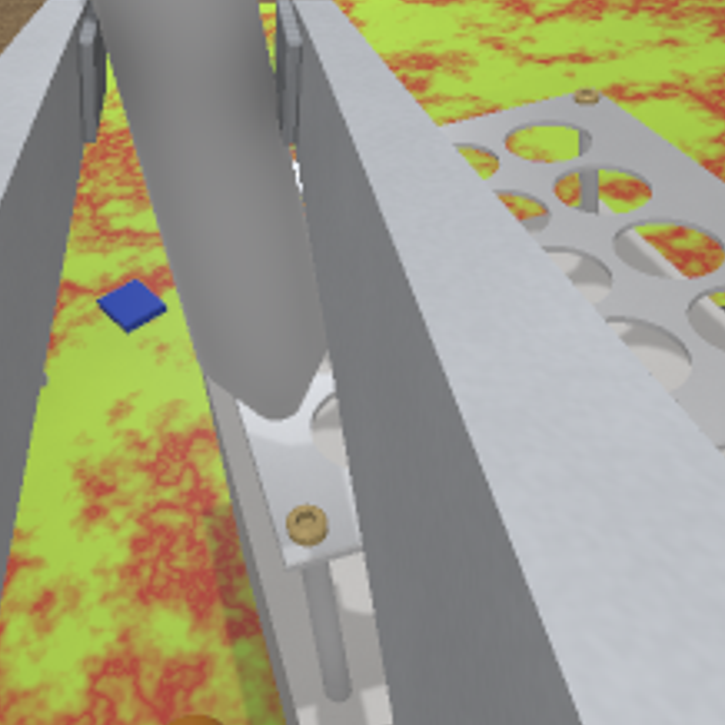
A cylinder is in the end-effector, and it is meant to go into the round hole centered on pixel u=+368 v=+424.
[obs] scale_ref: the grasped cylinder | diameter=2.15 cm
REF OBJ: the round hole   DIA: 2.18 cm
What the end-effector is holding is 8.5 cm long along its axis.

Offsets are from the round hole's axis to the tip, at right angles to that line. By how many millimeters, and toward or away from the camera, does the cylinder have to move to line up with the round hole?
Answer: 16.1 mm away from the camera.

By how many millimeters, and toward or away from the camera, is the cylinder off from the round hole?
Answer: 16.1 mm toward the camera.

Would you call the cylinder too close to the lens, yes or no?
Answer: Yes

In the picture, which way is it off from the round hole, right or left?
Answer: left

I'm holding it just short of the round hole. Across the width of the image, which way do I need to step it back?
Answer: To the right.

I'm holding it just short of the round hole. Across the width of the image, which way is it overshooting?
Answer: To the left.

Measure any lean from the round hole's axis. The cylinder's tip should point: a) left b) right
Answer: a
